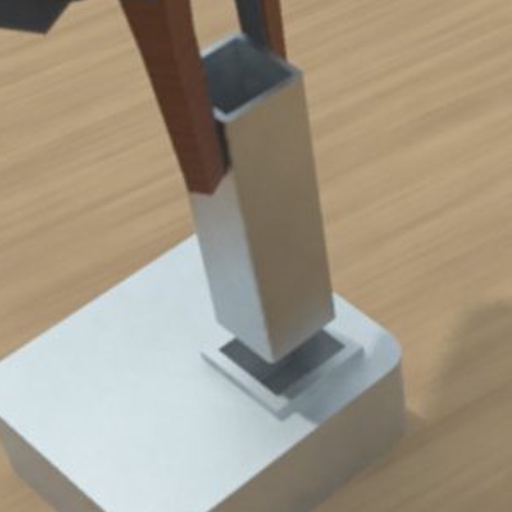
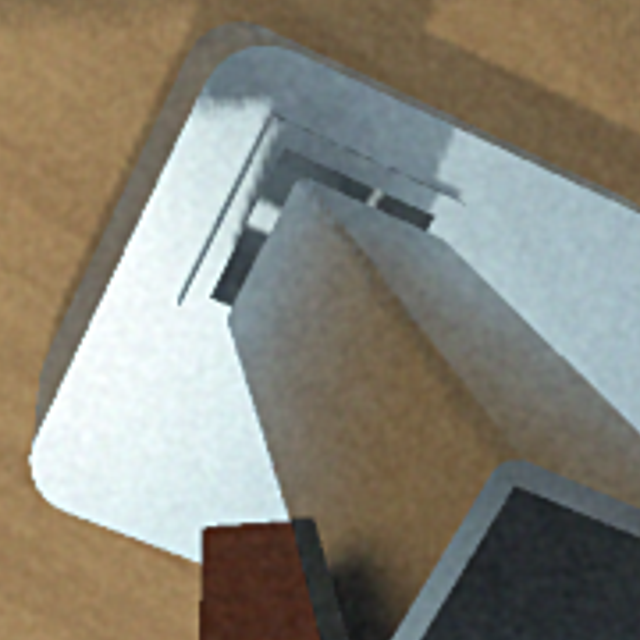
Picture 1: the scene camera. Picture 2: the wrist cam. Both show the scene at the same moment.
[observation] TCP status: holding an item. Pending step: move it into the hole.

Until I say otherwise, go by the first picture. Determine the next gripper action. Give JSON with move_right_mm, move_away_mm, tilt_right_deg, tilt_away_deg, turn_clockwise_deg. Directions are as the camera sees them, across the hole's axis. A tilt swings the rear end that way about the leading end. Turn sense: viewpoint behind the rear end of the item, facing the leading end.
{"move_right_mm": 0.1, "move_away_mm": -0.2, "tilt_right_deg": 0, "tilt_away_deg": 0, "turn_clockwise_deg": 0}
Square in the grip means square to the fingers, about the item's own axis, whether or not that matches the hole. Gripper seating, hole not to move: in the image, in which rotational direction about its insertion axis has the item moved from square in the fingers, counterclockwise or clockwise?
Clockwise
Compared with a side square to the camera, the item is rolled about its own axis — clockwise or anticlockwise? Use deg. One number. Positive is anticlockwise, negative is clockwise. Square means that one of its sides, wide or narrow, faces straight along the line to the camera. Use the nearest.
+34
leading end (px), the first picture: (276, 318)
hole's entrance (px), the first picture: (282, 348)
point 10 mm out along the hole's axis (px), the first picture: (276, 318)
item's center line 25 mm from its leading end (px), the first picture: (261, 237)
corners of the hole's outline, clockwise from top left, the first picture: (217, 349), (285, 301), (346, 346), (278, 397)
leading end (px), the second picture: (336, 284)
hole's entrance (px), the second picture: (321, 257)
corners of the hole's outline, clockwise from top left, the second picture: (284, 147), (435, 216), (356, 360), (209, 297)
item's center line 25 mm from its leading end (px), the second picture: (389, 369)
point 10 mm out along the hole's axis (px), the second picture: (337, 283)
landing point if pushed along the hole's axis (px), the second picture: (320, 258)
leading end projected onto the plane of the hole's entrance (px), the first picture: (281, 347)
